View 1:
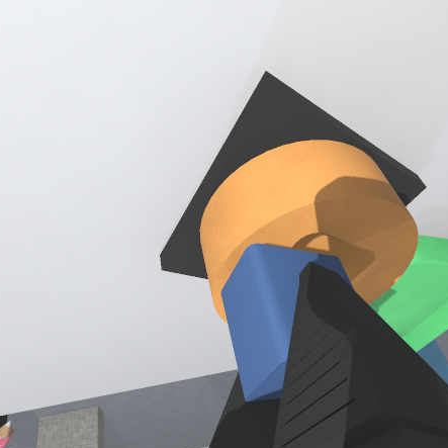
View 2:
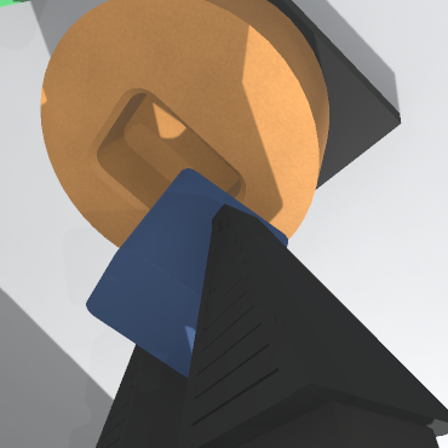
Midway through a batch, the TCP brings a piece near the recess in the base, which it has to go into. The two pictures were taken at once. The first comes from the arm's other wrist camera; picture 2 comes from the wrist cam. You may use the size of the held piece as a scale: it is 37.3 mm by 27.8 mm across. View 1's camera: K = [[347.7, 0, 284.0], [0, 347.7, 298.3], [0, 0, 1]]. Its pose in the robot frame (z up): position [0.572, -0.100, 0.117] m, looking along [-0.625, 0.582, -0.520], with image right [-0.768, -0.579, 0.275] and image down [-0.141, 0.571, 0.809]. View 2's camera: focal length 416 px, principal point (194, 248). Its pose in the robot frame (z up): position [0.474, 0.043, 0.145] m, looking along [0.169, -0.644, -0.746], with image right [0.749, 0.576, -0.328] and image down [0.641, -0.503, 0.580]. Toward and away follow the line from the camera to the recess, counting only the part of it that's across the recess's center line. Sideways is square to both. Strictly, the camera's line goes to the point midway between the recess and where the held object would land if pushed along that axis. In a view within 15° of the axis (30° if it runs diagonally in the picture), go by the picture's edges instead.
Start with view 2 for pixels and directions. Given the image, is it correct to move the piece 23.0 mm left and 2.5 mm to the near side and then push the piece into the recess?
Not yet. Turn the piece 8° clockwise, as seen from its tail end. Then make that move, and guide it straight in.
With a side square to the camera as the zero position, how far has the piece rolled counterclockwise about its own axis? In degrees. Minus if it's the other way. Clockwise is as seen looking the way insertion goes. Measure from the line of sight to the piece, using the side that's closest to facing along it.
-9
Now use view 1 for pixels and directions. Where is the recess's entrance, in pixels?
(322, 273)
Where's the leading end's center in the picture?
(281, 276)
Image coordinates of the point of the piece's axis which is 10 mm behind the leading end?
(289, 299)
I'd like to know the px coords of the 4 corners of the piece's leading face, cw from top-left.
(249, 241), (343, 257), (303, 302), (217, 296)
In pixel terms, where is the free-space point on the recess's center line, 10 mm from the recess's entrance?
(331, 293)
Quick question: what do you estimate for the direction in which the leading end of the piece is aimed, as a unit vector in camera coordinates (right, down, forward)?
[-0.27, -0.81, 0.52]
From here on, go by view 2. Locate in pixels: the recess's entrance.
(163, 174)
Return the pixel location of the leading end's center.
(215, 232)
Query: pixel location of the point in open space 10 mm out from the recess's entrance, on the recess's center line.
(150, 189)
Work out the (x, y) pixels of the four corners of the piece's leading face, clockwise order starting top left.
(185, 163), (293, 240), (240, 290), (146, 225)
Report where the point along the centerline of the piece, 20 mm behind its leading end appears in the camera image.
(193, 273)
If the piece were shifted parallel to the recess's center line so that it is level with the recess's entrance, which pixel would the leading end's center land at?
(221, 221)
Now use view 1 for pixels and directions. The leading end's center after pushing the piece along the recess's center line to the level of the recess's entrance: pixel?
(276, 263)
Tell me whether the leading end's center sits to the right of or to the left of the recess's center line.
Left
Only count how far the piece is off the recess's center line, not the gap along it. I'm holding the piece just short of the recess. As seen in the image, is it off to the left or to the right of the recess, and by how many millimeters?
To the left, 15.0 mm
